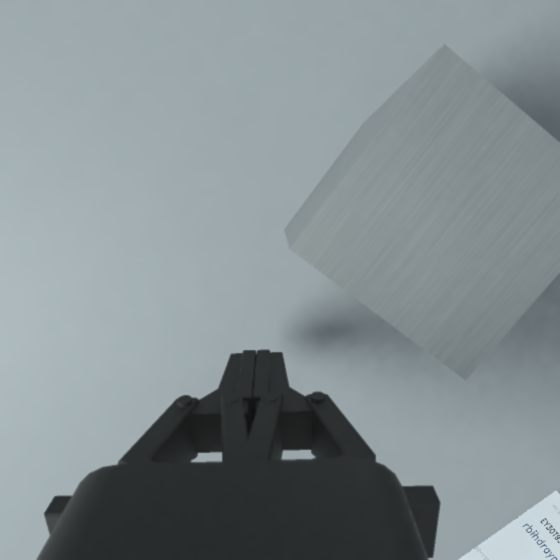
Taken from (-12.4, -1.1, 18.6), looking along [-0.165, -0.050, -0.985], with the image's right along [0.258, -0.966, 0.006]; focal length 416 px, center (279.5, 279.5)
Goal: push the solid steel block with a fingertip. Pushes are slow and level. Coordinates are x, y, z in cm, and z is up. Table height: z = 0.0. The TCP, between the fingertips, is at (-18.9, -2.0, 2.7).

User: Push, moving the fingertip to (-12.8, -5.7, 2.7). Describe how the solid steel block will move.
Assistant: It slides, and turns counterclockwise by about 40° (seen from above).

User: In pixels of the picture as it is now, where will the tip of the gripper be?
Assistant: (390, 249)
